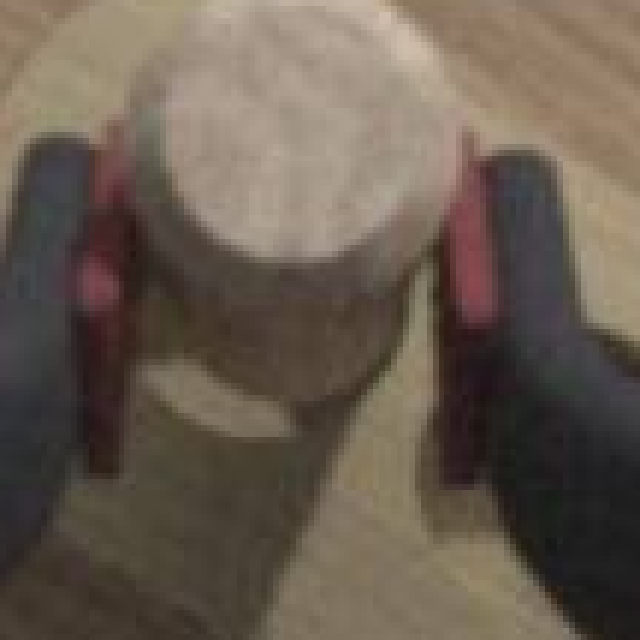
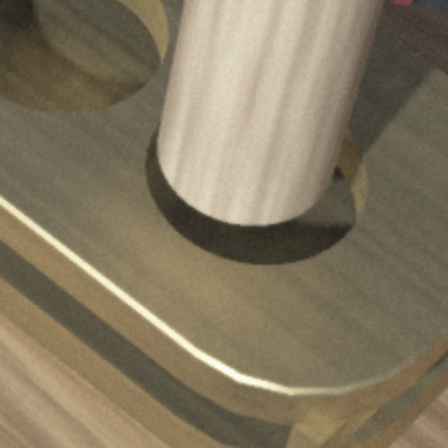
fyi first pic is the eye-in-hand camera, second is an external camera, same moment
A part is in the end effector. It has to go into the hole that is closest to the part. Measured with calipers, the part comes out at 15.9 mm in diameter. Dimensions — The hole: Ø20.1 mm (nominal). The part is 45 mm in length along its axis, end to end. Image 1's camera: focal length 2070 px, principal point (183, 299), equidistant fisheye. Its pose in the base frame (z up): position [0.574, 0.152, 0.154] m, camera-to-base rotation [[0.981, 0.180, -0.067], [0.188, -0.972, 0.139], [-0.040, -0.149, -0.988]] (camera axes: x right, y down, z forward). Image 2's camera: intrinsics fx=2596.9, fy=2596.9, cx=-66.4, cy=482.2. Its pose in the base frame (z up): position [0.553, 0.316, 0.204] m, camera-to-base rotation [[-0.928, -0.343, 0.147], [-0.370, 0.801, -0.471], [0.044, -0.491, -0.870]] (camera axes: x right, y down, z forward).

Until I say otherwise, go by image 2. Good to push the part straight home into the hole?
Yes. It's lined up and straight, so guide it straight in.

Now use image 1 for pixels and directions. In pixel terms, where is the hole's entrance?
(264, 287)

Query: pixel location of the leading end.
(284, 287)

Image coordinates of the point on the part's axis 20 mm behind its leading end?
(287, 232)

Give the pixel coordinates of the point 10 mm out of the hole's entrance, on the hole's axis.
(264, 262)

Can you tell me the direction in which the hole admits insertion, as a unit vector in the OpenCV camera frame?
[0.04, 0.15, 0.99]

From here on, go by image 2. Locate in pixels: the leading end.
(242, 165)

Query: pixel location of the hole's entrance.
(256, 172)

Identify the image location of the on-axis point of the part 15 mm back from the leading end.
(268, 59)

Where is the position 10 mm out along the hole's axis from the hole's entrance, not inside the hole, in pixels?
(274, 103)

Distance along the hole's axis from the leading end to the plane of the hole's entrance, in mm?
0.5 mm

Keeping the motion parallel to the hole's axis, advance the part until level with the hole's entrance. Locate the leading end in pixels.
(242, 169)

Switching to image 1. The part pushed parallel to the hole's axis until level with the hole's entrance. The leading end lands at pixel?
(284, 288)
